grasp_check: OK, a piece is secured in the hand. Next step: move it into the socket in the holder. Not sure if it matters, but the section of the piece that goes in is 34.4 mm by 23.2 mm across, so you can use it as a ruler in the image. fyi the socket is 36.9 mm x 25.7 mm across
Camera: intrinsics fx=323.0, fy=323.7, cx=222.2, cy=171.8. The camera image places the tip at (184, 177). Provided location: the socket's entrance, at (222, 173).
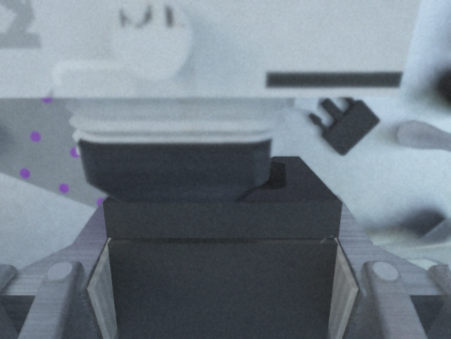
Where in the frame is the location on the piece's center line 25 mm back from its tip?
(175, 33)

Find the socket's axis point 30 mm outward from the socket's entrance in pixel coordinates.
(222, 55)

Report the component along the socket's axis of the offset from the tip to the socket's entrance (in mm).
7.0 mm

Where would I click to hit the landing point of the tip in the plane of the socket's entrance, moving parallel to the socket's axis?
(185, 211)

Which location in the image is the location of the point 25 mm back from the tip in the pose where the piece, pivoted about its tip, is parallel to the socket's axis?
(179, 34)

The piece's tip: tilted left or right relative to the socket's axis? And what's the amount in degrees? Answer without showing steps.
right, 1°

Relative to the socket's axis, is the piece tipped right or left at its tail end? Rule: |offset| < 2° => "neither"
neither

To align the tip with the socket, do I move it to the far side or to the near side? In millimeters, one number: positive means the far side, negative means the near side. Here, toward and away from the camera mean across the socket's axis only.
25.0

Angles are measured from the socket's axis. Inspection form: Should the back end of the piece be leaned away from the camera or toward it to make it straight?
The back end should be leaned 11° away from the camera.

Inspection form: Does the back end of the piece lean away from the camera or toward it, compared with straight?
The back end leans 11° toward the camera.
